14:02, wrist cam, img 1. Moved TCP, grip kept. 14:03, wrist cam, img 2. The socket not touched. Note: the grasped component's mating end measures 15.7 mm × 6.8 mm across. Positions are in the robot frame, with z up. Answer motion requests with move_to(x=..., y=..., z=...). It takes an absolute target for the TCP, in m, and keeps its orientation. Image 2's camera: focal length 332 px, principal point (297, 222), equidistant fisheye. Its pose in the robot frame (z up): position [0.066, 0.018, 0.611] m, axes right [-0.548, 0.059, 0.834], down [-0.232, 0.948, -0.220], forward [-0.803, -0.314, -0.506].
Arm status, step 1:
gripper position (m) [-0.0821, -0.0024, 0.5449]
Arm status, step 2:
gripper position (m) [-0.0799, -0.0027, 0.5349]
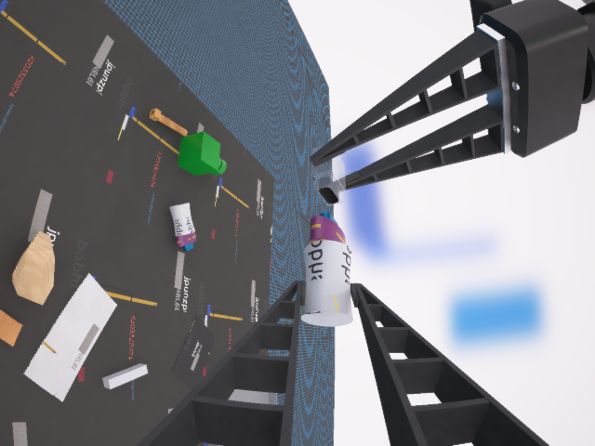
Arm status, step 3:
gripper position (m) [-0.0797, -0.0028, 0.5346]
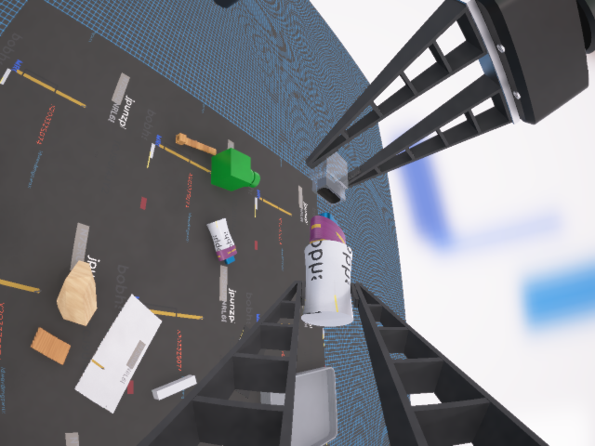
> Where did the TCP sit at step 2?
[-0.0799, -0.0027, 0.5349]
